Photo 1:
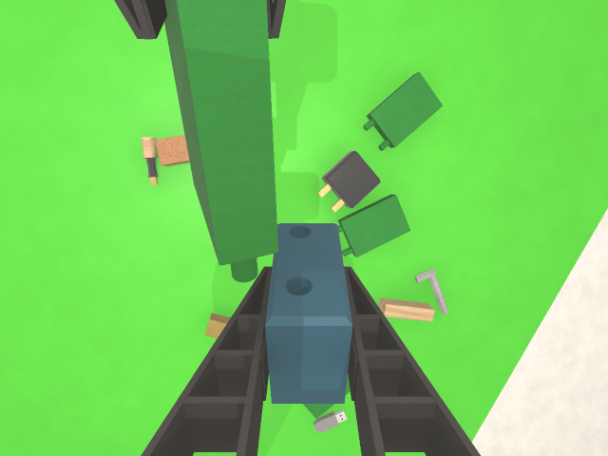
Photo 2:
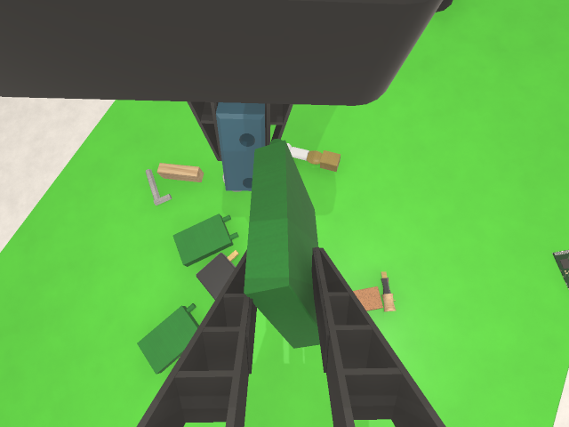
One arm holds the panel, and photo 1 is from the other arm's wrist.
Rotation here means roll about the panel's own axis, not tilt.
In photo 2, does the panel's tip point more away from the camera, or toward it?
away
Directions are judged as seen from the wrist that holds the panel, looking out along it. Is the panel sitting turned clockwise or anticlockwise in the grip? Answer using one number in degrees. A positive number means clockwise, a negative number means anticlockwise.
-19.6
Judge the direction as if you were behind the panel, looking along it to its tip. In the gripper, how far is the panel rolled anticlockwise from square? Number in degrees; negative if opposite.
19.6
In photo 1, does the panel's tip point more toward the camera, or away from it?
away
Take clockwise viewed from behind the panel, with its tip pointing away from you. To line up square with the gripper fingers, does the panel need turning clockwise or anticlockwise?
clockwise
